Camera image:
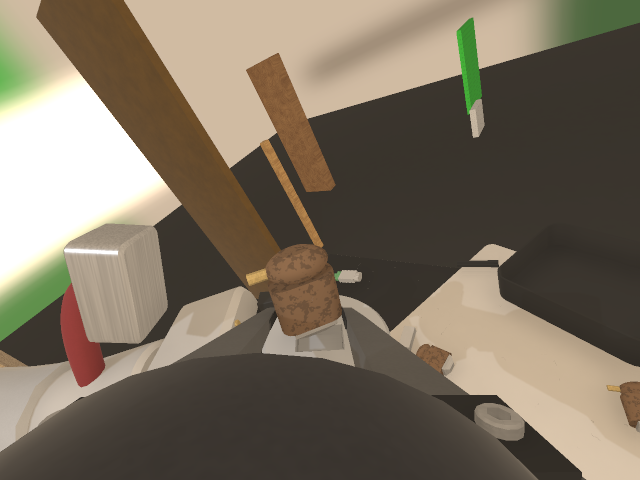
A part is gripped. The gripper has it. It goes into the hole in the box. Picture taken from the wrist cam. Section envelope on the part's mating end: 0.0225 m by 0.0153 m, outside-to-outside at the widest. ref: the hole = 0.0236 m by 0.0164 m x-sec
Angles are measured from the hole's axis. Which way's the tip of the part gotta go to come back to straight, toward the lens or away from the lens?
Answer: Away

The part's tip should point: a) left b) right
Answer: a

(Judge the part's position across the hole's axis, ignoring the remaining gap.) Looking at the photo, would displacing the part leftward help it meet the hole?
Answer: No

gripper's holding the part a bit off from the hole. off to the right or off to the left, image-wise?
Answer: to the left

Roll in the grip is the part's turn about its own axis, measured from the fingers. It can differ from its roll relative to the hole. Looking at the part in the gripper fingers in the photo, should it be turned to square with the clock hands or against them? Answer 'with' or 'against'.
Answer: with

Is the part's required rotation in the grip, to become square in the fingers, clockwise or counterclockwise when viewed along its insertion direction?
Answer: Clockwise

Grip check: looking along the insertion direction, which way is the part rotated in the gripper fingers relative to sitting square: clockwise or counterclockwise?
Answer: Counterclockwise

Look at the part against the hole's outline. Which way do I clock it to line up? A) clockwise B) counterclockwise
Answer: A

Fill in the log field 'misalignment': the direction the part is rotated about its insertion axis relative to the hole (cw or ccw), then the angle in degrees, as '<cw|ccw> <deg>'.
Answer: ccw 18.3

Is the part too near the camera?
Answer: No
